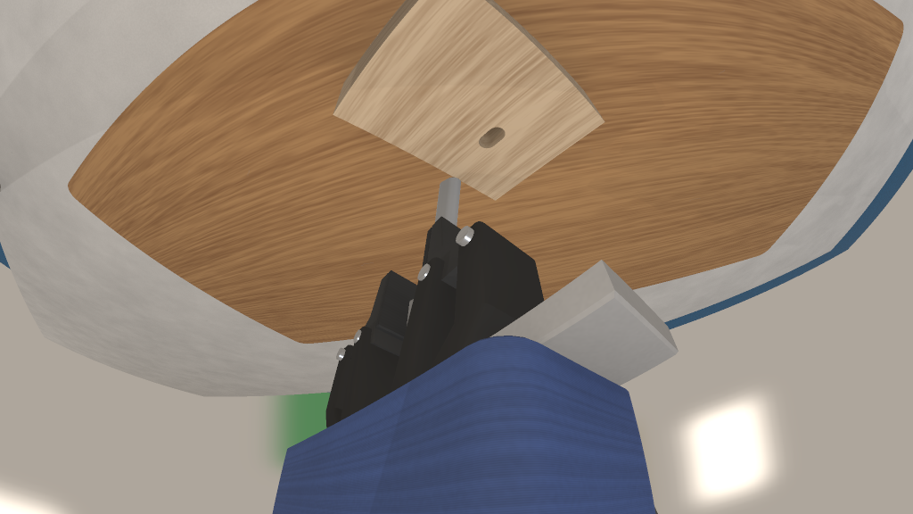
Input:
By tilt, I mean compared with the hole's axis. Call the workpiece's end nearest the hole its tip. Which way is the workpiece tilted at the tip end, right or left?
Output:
Right
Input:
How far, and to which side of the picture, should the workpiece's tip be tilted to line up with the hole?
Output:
12° to the left
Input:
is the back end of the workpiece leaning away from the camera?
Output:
yes
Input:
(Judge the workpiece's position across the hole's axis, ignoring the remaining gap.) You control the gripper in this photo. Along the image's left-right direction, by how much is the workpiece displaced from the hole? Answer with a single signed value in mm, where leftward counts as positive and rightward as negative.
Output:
+17.2 mm
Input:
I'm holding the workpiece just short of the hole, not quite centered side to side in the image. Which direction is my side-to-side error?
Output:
Leftward.
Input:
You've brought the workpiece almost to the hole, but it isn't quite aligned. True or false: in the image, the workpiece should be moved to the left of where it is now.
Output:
False
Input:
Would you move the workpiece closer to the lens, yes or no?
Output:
Yes
